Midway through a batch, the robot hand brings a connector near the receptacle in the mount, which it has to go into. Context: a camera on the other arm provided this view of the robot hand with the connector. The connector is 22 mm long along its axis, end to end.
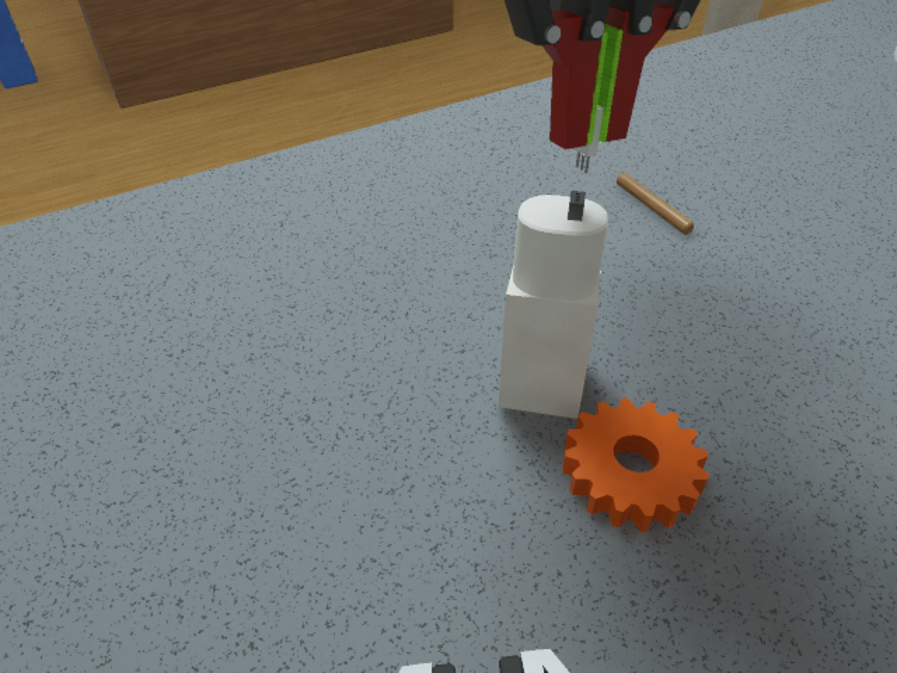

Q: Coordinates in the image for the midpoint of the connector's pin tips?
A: (581, 170)
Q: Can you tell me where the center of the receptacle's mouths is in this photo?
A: (577, 197)
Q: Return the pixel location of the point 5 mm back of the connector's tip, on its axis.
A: (583, 155)
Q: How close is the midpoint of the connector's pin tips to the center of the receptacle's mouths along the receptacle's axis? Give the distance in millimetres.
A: 9.8 mm
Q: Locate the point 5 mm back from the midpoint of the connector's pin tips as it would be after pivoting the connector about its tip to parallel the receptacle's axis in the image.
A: (583, 155)
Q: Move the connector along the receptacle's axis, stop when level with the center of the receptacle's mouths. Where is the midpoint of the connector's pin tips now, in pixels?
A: (577, 197)
